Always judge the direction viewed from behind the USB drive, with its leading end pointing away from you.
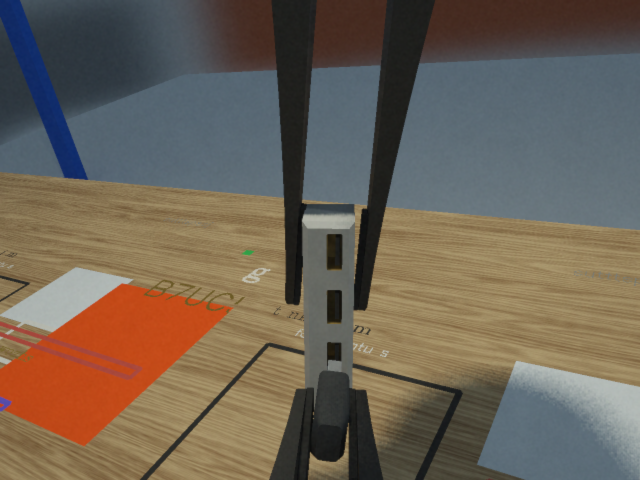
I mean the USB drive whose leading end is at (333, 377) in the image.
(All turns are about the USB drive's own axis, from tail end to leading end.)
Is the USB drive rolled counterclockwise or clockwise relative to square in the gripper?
clockwise
